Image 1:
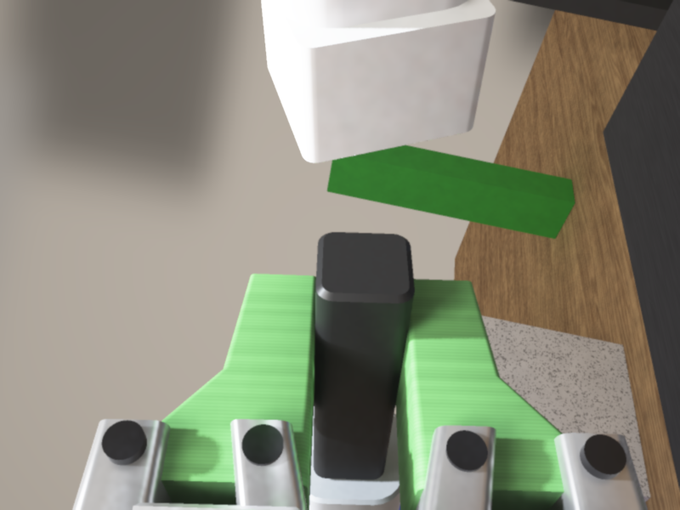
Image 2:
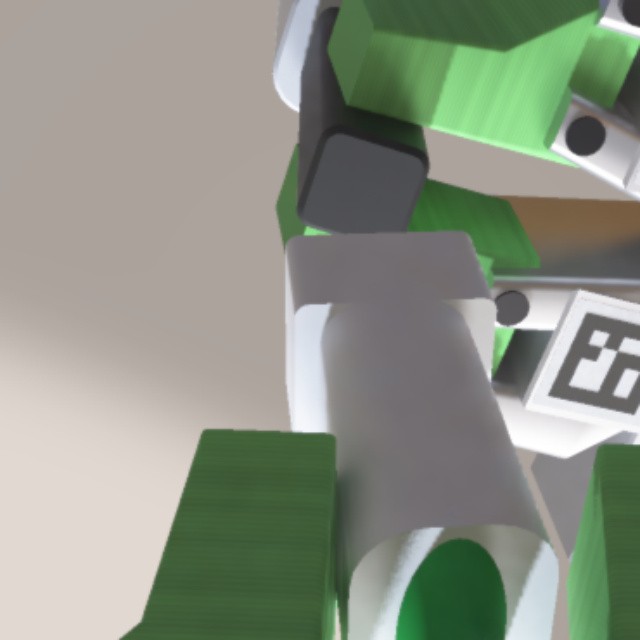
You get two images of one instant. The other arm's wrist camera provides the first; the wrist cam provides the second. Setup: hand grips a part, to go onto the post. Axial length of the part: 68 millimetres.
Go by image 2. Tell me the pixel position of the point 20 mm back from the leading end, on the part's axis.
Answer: (406, 443)
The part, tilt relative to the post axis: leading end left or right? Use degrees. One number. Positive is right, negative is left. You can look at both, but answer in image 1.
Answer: +2
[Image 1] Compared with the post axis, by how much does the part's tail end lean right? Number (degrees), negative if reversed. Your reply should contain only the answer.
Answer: -2
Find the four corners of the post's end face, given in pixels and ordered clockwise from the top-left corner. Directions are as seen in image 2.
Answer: (330, 130), (427, 160), (394, 248), (299, 220)
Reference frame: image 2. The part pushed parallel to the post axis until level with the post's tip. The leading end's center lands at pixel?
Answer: (367, 205)
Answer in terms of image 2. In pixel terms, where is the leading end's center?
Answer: (376, 312)
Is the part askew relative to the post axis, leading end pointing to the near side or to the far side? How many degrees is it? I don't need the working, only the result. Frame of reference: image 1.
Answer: 6 degrees to the far side
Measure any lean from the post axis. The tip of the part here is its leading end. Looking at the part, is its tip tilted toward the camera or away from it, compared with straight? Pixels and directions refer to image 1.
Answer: away
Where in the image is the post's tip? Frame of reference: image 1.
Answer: (365, 261)
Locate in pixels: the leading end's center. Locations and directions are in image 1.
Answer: (365, 95)
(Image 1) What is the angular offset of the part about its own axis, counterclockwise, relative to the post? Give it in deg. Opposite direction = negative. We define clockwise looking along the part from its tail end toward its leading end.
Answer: +17
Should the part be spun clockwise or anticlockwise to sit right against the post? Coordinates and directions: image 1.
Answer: clockwise
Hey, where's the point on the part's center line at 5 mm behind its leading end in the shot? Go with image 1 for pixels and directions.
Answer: (367, 51)
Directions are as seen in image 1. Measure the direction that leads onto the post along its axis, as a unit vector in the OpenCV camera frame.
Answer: [-0.03, 0.71, 0.71]
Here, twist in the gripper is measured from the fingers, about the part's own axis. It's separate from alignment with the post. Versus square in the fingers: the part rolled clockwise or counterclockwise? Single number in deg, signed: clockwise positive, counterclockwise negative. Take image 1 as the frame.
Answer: +1
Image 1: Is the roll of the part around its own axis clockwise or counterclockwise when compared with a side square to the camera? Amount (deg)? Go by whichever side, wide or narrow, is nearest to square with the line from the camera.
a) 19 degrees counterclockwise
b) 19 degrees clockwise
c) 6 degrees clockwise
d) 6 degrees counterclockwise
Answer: a
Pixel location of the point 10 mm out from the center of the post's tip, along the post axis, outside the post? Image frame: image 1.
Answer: (370, 200)
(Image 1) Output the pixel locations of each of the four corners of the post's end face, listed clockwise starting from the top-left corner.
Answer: (323, 231), (405, 234), (410, 295), (321, 292)
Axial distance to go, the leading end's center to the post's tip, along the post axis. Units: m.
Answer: 0.0243 m
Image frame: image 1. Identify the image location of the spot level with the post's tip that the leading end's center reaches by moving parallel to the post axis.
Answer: (353, 267)
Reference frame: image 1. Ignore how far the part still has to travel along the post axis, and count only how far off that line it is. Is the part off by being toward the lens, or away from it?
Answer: Toward the lens, 1.1 mm.
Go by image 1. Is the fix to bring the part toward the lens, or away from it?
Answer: Away from the lens, 1.1 mm.
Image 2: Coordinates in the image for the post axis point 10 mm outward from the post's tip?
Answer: (366, 230)
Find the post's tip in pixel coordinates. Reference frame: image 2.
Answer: (363, 190)
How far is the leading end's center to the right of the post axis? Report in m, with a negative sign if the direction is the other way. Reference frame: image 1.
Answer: -0.0014
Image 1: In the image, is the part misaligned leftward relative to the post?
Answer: Yes
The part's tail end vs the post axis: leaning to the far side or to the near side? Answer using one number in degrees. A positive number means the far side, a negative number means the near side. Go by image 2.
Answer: +4
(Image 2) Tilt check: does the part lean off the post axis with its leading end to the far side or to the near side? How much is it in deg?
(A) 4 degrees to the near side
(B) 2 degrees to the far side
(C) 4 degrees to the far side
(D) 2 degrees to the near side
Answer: A
